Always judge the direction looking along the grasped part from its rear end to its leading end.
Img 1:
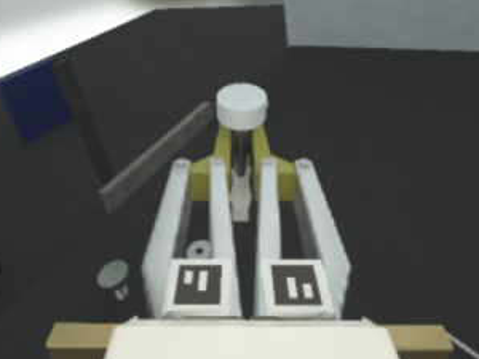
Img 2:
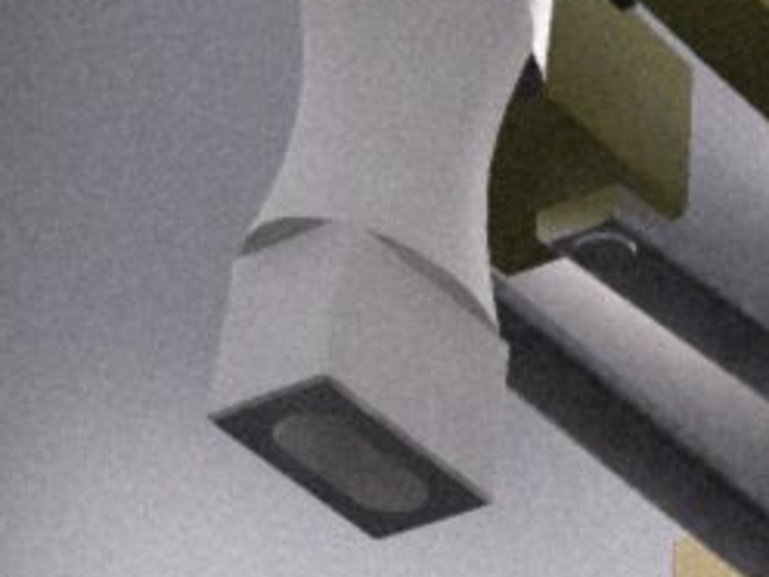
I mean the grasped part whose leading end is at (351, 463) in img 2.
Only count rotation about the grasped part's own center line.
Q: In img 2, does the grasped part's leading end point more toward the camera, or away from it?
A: Toward

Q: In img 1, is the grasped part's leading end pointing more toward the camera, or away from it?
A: Away

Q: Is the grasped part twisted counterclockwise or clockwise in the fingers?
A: Clockwise
